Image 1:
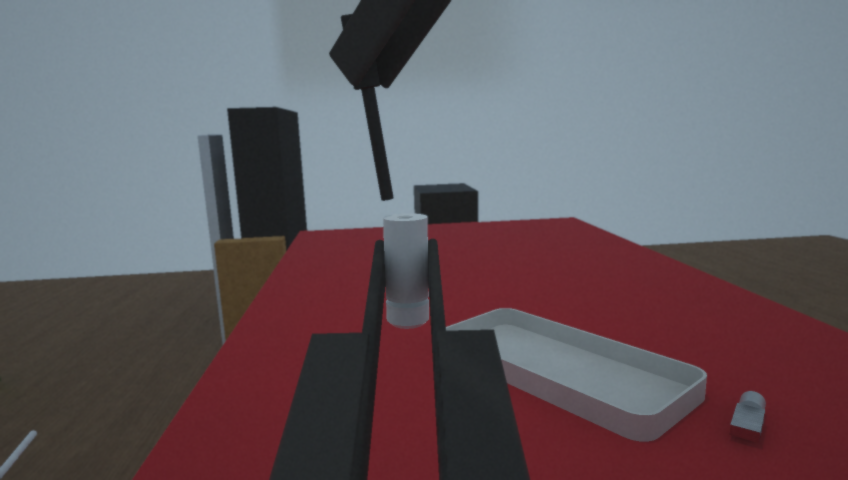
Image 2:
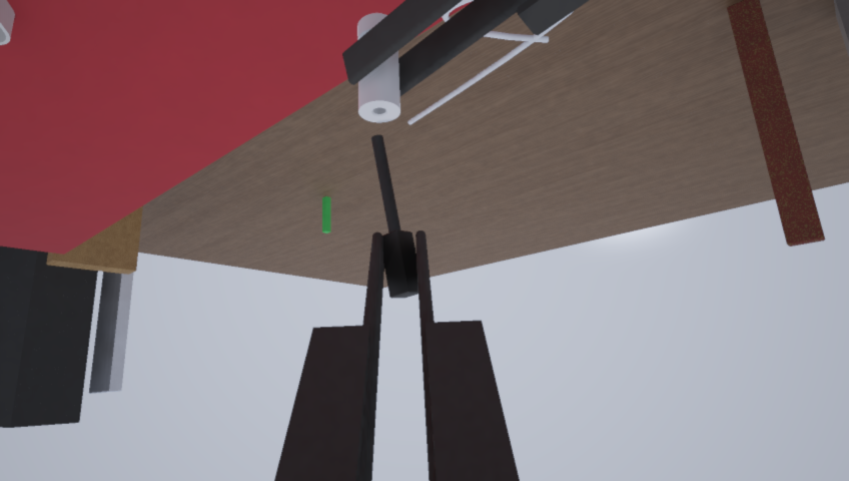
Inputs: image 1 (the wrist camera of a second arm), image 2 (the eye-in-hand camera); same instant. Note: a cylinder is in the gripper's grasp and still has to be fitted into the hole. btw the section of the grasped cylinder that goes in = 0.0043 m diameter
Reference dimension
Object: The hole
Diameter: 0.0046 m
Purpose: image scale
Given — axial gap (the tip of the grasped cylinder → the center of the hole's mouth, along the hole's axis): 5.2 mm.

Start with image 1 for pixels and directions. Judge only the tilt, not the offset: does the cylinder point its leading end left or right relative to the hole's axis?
right
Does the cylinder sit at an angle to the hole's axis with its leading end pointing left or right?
right
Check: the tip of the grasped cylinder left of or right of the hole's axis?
left
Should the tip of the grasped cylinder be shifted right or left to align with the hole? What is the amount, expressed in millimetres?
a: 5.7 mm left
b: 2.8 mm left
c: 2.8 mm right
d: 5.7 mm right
d
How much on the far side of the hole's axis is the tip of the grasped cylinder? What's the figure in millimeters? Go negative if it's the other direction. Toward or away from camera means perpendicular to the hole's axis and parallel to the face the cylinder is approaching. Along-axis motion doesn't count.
6.6
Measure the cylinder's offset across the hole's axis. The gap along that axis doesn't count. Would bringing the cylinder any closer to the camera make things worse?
No
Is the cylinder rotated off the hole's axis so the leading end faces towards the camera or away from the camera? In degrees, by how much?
5° away
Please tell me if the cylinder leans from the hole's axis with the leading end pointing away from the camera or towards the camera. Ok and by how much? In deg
5° away
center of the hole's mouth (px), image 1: (405, 217)
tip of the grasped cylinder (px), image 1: (387, 199)
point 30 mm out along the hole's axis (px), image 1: (402, 123)
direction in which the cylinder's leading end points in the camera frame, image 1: [0.15, 0.94, 0.29]
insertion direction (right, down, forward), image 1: [0.02, 0.98, 0.21]
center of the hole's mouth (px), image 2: (379, 112)
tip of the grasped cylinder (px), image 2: (377, 137)
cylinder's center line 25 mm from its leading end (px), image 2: (389, 202)
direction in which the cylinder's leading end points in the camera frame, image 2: [-0.19, -0.96, 0.23]
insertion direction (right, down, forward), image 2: [-0.04, -0.96, 0.28]
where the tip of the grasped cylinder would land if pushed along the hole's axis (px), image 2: (376, 124)
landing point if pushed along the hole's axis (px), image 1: (388, 214)
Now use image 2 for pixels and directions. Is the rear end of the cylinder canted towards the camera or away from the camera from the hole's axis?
away
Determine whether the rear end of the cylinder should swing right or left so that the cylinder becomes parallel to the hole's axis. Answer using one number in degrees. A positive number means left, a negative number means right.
9
